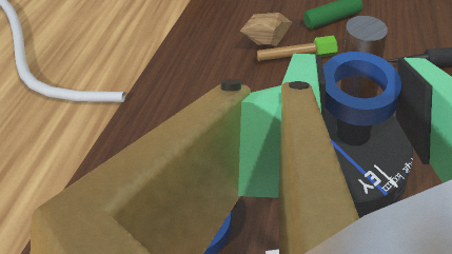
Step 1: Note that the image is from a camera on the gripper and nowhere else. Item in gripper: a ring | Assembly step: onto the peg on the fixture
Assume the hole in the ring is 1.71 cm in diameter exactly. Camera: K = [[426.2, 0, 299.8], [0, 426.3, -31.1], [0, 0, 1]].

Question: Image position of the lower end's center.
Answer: [358, 94]
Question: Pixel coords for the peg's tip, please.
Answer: [366, 27]
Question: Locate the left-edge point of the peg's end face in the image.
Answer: [346, 24]
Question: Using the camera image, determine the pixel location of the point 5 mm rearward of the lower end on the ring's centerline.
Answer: [360, 83]
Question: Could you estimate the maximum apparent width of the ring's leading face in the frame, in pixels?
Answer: 79
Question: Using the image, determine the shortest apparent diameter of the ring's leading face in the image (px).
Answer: 57
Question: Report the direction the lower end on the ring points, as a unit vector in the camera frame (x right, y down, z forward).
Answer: [-0.03, 0.87, 0.50]
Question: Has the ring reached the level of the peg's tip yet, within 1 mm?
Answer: yes
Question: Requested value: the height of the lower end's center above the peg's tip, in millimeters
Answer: 0
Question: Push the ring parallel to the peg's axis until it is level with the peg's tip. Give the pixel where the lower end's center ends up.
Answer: [358, 95]
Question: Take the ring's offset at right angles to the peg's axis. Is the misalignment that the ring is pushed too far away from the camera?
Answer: No
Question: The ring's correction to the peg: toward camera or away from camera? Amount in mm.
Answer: Away from camera, 37 mm.
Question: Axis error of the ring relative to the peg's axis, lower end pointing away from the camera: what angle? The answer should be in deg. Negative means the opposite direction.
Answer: 0
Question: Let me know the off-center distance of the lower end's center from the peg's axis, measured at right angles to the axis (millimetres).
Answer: 37
